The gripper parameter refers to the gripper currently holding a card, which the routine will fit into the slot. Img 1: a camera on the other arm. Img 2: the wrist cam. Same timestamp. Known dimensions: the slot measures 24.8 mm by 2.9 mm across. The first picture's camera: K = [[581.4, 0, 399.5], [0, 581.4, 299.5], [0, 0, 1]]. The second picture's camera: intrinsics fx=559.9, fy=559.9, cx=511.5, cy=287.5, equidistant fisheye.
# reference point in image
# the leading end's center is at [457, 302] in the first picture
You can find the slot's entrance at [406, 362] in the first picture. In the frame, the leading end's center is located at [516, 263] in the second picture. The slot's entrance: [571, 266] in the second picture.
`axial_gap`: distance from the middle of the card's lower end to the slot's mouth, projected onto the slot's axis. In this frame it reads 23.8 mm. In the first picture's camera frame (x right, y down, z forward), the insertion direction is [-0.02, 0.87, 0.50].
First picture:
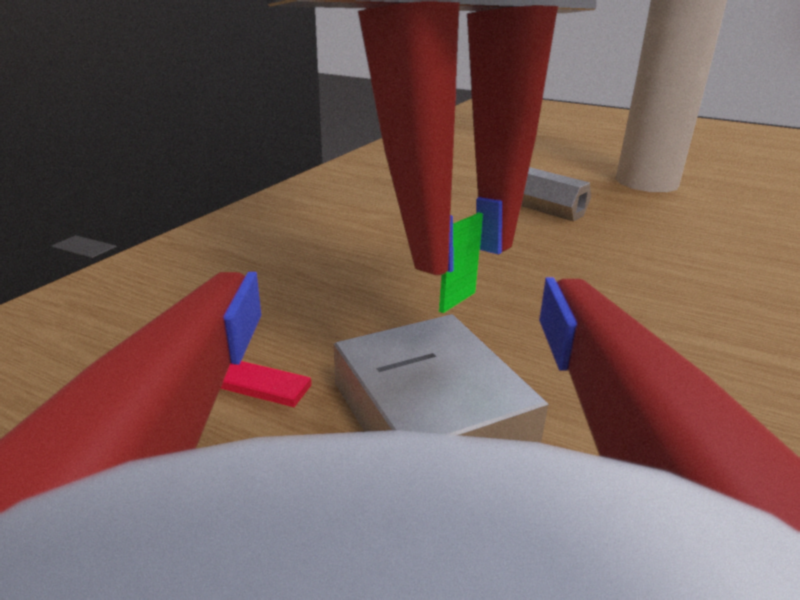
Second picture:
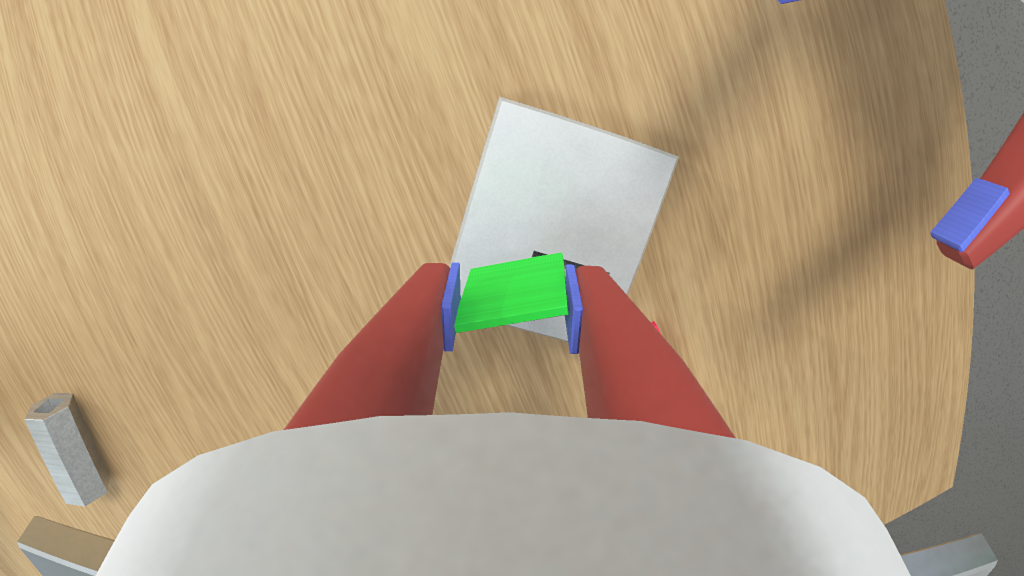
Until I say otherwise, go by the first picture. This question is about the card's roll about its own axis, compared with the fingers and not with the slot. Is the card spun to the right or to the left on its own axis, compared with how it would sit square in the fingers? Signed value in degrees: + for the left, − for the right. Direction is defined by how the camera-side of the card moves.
-13
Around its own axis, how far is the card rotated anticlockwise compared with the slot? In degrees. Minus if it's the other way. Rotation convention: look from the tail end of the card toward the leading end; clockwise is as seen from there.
29
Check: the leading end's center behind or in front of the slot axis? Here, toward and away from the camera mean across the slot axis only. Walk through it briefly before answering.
The first picture: leading end at [457, 302], slot at [406, 362]
The second picture: leading end at [516, 263], slot at [571, 266]
Let g be the gap along the axis, d the offset away from the first picture's camera, and s the offset to the right in the first picture
s ≈ 17.9 mm
In the first picture it looks 23.0 mm out along the axis: 0.81 g + 0.59 d - 0.03 s = 23.0
In the second picture it looks -12.6 mm across the axis (right is positive): -0.95 d - 0.32 s = -12.6
Solving: g = 23.8 mm, d = 7.2 mm
Final answer: Behind
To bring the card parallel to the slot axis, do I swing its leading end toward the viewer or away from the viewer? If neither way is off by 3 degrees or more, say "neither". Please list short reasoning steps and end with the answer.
Leading end at [457, 302]
30 mm back along its center line: [464, 225]
If it were straight, that would be at [463, 227]
The difference has a component of 3.3 px away from the viewer
At about 1.1 px/mm, that's 3.3 / 1.1 = 3.0 mm
Its tail end leans asin(3.0 / 30) = 6° that way, so its leading end points toward the viewer
Final answer: Away
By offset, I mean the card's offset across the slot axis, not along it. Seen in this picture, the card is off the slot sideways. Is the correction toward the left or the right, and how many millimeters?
Toward the left, 17.9 mm
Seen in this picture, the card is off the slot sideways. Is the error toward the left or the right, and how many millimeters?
Toward the right, 17.9 mm
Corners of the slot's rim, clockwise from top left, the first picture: [375, 368], [433, 352], [436, 356], [378, 372]
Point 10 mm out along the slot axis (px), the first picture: [407, 340]
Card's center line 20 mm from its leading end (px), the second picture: [513, 295]
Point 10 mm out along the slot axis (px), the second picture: [575, 276]
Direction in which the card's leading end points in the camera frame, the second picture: [0.05, -0.40, 0.92]
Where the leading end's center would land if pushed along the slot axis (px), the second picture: [513, 239]
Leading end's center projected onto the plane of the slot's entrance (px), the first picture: [453, 354]
